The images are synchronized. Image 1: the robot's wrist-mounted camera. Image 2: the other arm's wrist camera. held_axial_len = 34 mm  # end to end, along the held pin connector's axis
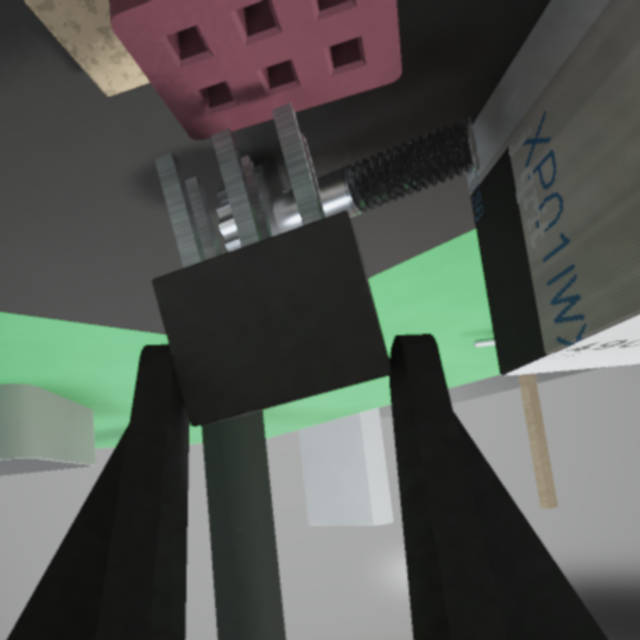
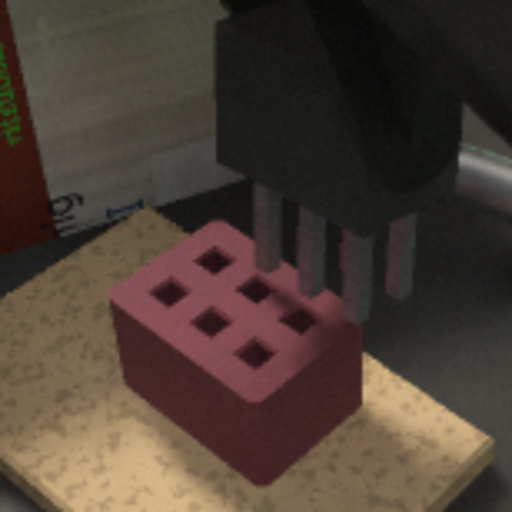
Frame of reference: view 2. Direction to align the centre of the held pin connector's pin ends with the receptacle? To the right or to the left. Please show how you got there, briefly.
Leading end at [332, 280], receptacle at [234, 305]
Gap along the axis ≈ 3.1 mm
Pushed straight in, it lands at [332, 296]
Its miss has a component of 98.0 px to the right
Scale that way ≈ 7.67 px/mm
Offset = 98.0 / 7.67 = 12.8 mm
=> Left
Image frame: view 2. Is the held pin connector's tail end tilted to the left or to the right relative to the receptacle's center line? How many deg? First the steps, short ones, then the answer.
Leading end at [332, 280]
20 mm back along its center line: [337, 143]
If it were straight, that would be at [329, 163]
The difference has a component of 9.6 px to the right
At about 8.26 px/mm, that's 9.6 / 8.26 = 1.2 mm
Its tail end leans asin(1.2 / 20) = 3° that way, so its leading end points to the left
=> 3 degrees right
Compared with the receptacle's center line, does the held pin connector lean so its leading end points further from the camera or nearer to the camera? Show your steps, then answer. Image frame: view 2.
If it were straight, the held pin connector would be seen about 45° from end-on
It's seen about 57° from end-on
Its tail end leans 57 - 45 = 12° further from the camera, so its leading end points nearer to the camera
=> Nearer
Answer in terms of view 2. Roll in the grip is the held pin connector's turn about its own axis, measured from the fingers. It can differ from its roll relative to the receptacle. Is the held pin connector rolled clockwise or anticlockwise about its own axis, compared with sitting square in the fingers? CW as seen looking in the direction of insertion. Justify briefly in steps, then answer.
Across its leading end, its midline runs from [283, 253] to [384, 309]
Square in the fingers, that would run from [295, 248] to [372, 314]
So it's rolled about 13° anticlockwise
=> Anticlockwise
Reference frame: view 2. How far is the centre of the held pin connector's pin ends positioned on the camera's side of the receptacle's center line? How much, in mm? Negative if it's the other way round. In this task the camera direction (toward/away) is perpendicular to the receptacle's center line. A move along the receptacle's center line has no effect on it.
-0.4
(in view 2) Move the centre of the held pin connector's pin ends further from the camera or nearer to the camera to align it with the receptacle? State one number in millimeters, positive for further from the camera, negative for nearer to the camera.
-0.4
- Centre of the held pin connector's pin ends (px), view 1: [233, 149]
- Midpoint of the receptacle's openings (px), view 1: [268, 52]
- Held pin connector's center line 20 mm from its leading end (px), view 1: [272, 295]
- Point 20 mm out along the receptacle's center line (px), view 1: [287, 219]
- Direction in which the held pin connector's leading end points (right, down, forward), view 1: [-0.26, -0.97, -0.01]
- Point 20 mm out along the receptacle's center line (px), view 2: [223, 190]
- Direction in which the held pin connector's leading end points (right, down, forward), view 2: [-0.08, 0.85, 0.52]
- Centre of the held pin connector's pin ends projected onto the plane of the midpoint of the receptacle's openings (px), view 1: [231, 128]
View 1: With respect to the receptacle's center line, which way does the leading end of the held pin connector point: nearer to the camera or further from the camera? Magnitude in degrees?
9 degrees nearer
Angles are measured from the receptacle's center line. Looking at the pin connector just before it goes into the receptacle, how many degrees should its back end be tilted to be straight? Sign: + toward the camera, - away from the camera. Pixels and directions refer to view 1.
+9°
